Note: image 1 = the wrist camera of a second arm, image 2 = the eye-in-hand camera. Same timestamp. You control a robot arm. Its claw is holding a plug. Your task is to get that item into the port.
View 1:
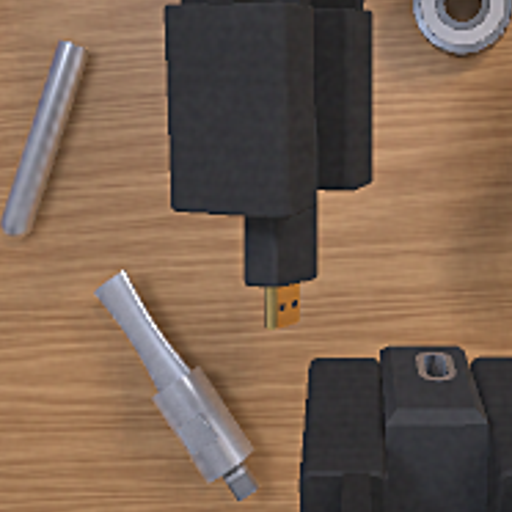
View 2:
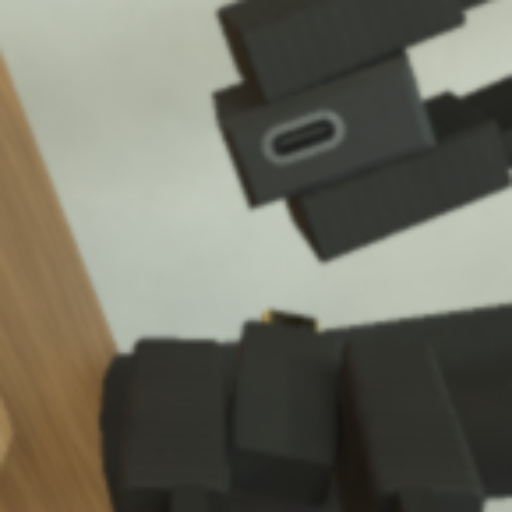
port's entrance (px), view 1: (435, 365)
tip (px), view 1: (281, 325)
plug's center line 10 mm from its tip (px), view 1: (281, 263)
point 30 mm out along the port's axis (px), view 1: (438, 169)
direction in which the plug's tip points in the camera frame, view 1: [0.00, 1.00, 0.05]
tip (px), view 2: (290, 319)
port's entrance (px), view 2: (303, 137)
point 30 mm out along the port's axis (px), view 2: (334, 223)
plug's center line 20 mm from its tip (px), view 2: (284, 400)
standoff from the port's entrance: 0.29 cm
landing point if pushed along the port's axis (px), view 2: (288, 310)
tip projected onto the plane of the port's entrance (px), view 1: (282, 342)

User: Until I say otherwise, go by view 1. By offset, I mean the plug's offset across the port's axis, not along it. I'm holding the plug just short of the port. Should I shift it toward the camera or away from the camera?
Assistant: I should shift it toward the camera.

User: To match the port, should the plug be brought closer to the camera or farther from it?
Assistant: Closer

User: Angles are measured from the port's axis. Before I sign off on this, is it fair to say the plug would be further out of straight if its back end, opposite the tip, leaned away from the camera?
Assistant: Yes

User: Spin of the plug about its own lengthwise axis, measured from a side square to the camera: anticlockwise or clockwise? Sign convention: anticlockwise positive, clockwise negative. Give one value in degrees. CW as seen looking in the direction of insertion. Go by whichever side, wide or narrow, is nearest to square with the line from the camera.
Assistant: -33

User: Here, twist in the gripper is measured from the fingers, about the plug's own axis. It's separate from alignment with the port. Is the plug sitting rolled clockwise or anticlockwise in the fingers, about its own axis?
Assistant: clockwise

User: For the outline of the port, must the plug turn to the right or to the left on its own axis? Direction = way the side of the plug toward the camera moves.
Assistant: right

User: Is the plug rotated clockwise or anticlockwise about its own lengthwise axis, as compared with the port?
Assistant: clockwise

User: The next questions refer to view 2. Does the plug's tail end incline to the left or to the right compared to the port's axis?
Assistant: left

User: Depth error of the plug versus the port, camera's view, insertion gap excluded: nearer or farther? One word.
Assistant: farther

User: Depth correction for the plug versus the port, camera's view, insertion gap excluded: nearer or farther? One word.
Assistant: nearer

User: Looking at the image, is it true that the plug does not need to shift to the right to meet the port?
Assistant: No
